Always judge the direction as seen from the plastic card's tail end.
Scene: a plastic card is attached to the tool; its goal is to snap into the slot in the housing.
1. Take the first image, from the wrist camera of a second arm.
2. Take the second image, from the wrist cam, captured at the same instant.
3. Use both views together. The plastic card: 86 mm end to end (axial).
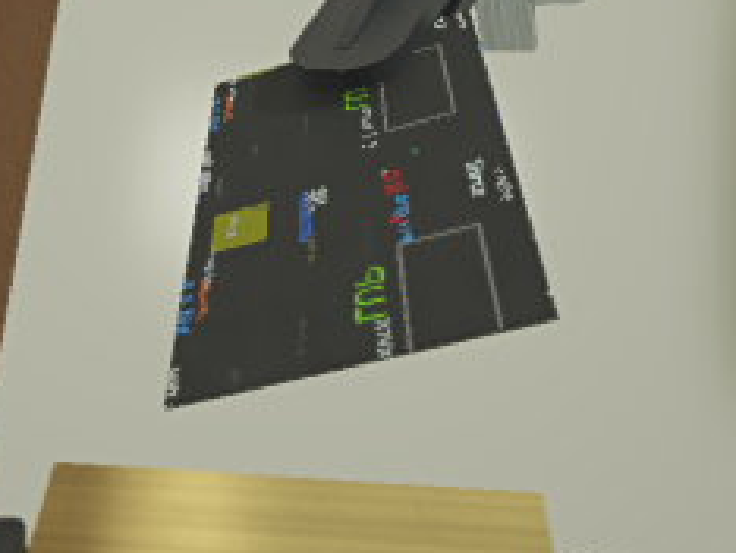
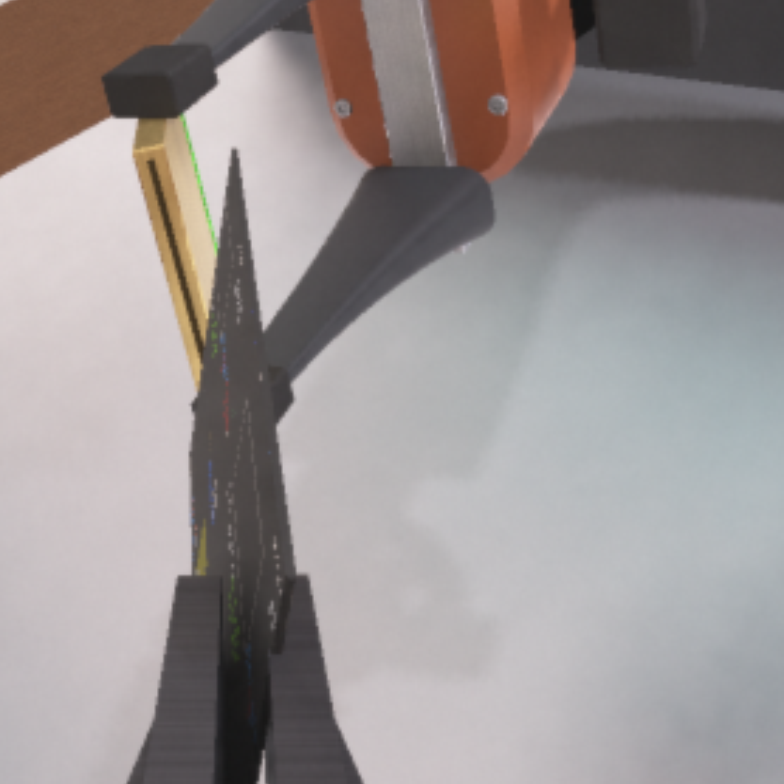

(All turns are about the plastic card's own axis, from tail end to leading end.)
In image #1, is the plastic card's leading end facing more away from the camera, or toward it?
Toward
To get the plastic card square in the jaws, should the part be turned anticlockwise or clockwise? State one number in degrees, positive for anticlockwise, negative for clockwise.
7.9
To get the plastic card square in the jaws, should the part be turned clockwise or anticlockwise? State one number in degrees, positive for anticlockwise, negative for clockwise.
7.9
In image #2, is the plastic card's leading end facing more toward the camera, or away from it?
Away
